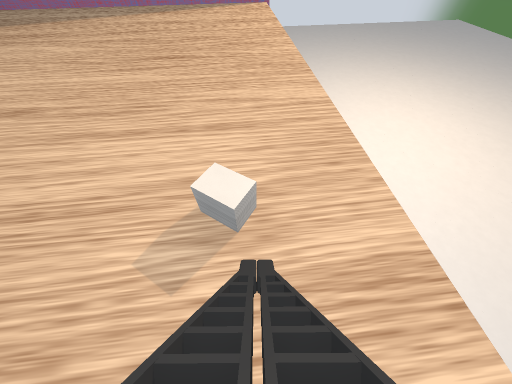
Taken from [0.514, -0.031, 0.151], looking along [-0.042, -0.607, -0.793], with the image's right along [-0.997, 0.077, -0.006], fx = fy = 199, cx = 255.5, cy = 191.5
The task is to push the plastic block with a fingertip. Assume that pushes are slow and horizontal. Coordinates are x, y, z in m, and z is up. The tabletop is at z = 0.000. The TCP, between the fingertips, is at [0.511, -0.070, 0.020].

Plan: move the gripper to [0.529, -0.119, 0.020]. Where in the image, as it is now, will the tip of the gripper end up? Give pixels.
[229, 205]

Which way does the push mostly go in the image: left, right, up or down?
up

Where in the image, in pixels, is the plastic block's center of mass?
[226, 197]

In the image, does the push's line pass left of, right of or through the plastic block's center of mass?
Through it

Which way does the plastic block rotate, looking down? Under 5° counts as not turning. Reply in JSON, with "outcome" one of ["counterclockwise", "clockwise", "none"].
{"outcome": "none"}

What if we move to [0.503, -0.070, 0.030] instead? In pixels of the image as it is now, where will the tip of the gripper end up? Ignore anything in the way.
[269, 261]
